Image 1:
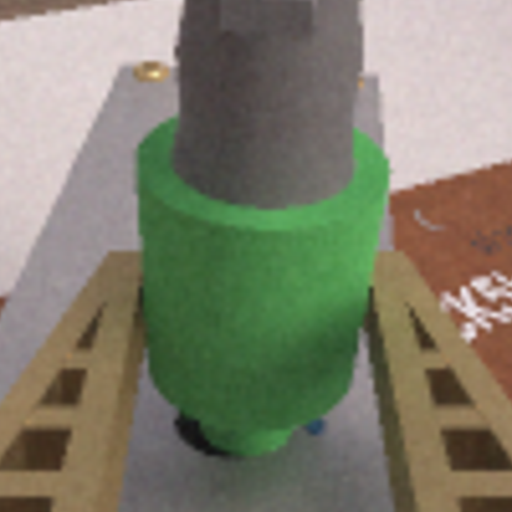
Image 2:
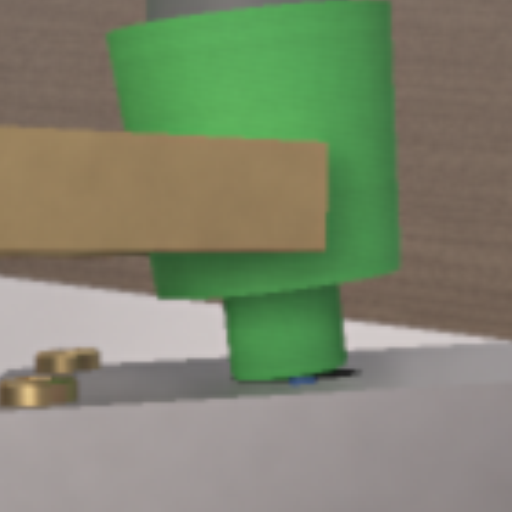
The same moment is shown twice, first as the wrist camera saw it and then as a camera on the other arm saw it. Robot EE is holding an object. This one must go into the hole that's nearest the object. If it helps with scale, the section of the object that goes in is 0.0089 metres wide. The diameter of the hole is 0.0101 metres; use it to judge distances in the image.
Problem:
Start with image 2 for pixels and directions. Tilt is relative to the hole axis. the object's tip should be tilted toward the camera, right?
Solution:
yes
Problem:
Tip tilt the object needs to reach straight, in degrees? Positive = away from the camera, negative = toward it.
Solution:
-2°
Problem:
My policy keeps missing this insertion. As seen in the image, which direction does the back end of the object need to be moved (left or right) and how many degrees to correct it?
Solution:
Right, 4 degrees
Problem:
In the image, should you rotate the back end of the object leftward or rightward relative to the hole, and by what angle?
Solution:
Rightward, 4°
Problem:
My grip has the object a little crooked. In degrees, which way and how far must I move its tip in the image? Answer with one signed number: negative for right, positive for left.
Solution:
4°
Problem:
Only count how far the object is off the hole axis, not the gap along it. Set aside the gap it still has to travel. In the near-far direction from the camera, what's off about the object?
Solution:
It's too near the camera.
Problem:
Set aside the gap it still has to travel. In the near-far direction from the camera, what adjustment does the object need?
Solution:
Move it farther from the camera.
